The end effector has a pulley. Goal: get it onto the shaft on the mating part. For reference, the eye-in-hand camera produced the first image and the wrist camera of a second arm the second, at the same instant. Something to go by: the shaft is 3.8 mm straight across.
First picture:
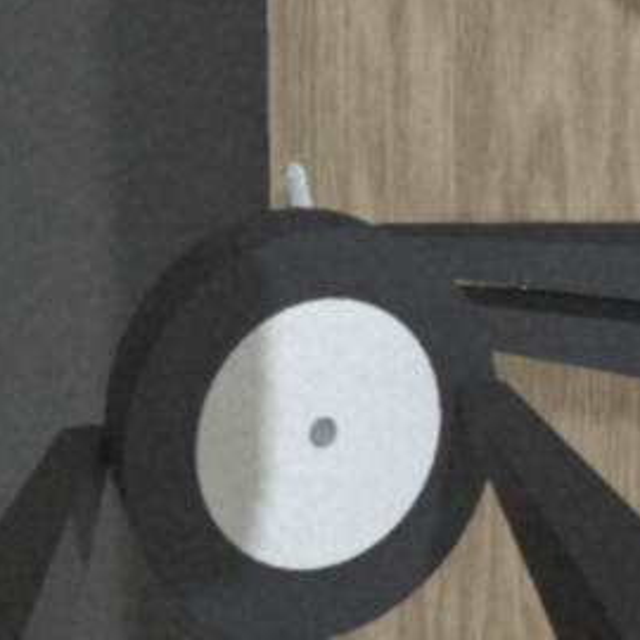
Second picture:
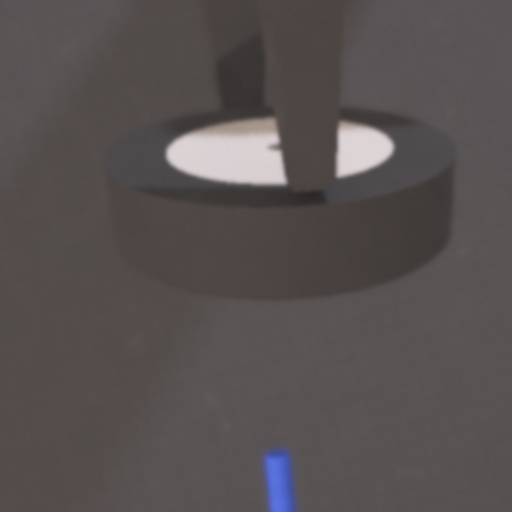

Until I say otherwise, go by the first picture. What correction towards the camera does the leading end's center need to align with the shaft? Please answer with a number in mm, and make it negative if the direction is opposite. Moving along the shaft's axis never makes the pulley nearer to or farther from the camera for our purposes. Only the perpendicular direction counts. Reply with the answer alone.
-7

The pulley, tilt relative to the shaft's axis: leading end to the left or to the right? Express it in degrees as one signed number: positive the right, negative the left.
-18

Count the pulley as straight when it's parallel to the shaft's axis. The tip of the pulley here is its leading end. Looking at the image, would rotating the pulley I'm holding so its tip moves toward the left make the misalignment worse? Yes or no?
Yes

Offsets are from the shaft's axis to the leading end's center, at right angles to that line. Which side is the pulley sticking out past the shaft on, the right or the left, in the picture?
left

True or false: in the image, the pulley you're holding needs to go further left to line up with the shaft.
False

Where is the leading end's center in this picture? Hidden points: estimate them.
(287, 393)

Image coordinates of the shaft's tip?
(330, 334)

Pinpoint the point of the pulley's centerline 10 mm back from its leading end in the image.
(312, 421)

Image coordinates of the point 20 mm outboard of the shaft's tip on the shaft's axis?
(342, 383)

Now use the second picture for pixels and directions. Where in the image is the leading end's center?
(282, 227)

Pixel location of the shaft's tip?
(277, 453)

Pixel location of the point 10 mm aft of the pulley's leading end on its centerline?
(280, 169)

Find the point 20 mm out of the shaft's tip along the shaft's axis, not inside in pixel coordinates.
(264, 329)

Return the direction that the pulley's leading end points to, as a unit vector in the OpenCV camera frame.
[0.03, 0.91, 0.41]

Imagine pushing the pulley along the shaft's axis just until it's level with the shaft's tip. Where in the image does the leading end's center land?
(302, 431)

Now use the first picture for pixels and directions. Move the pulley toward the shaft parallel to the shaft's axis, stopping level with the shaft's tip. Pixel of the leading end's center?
(277, 307)
